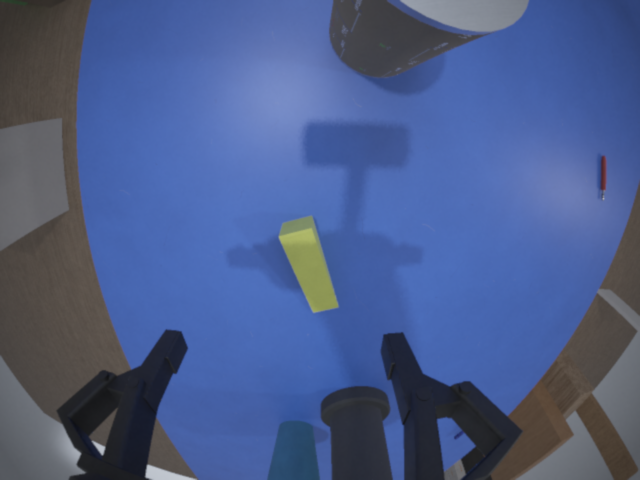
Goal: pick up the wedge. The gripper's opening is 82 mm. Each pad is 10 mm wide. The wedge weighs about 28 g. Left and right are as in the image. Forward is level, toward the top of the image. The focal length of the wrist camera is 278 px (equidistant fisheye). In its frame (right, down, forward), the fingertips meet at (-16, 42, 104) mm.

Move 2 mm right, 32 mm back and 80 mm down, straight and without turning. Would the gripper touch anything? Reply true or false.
false

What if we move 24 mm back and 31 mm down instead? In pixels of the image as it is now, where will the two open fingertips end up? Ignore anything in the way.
(216, 332) and (364, 333)

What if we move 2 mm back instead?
(186, 342) and (381, 345)

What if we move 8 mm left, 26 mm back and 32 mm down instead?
(205, 332) and (350, 335)

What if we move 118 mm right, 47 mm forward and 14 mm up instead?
(514, 256) and (625, 248)

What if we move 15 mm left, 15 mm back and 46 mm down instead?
(196, 302) and (335, 304)

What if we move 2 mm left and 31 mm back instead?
(199, 382) and (367, 387)

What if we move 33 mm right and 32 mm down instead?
(270, 298) and (431, 293)

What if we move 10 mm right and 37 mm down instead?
(228, 291) and (386, 289)
